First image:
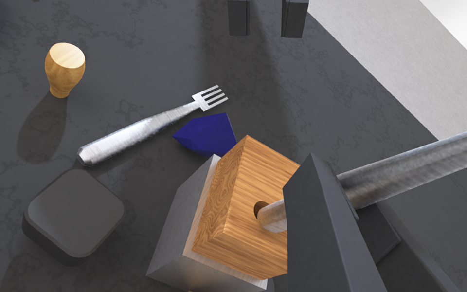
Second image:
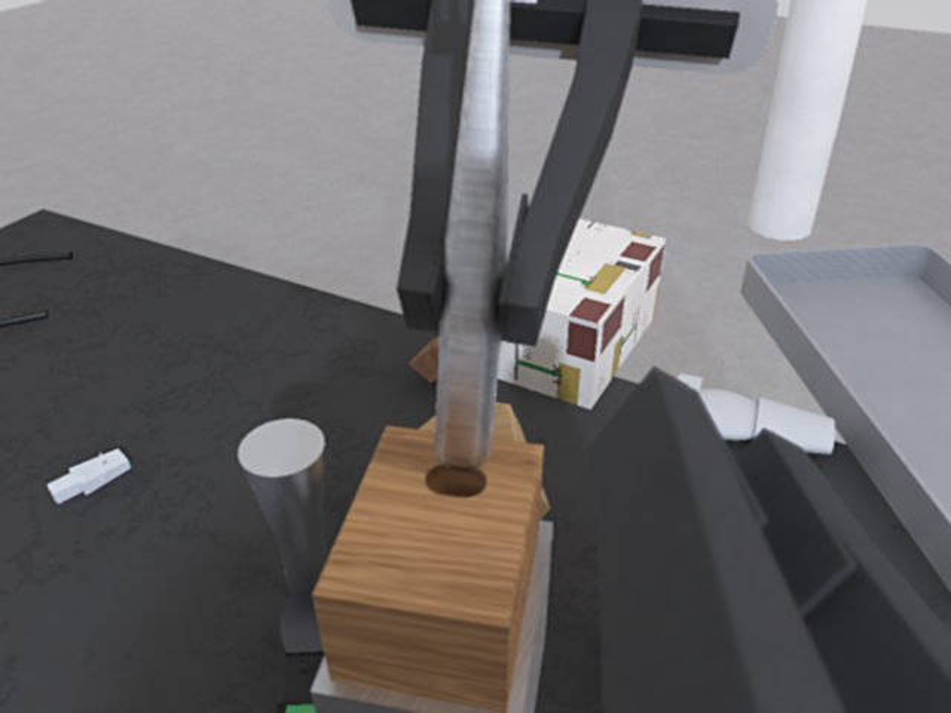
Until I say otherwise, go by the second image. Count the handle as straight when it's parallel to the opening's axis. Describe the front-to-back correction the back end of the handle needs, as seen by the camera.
Leaning toward the camera
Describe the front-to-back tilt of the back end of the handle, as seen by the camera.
Leaning away from the camera
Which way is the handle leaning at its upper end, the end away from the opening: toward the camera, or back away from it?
Back away from it
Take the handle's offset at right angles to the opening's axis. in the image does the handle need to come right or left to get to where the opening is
left
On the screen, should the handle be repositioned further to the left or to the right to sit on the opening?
It should be repositioned further to the left.
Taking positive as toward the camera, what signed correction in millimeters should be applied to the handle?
+4.7 mm
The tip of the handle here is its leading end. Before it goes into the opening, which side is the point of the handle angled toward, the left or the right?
It's angled toward the left.
